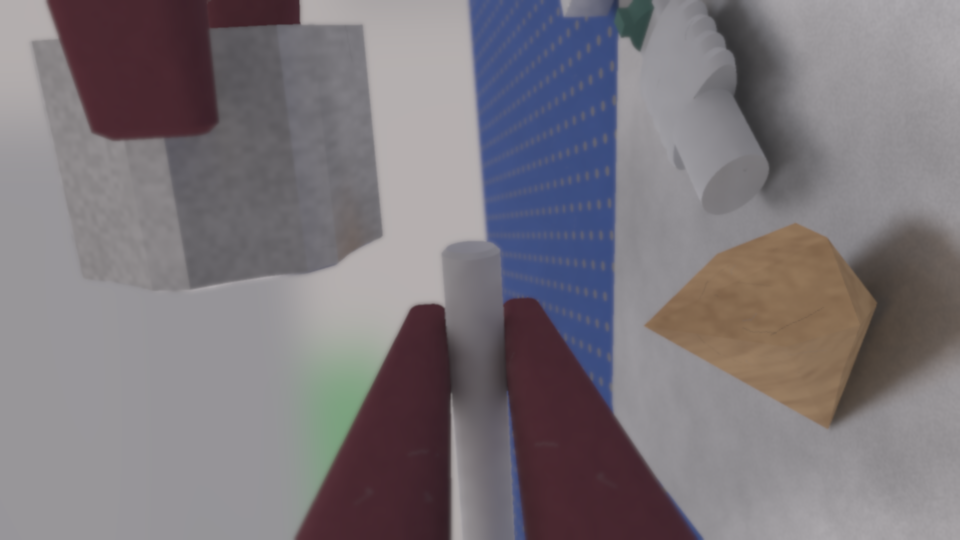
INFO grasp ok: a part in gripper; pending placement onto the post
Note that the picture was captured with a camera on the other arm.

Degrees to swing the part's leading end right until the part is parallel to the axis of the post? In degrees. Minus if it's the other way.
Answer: 0
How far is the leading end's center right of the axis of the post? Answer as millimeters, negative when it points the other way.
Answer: -25.7
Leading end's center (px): [239, 247]
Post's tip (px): [470, 246]
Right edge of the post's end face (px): [494, 244]
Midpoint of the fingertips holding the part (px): [222, 116]
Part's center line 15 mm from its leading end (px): [218, 112]
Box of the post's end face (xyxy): [446, 240, 494, 253]
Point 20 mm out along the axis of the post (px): [459, 64]
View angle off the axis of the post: 75°
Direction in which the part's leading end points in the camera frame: [0.06, 0.96, 0.29]
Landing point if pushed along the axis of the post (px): [241, 259]
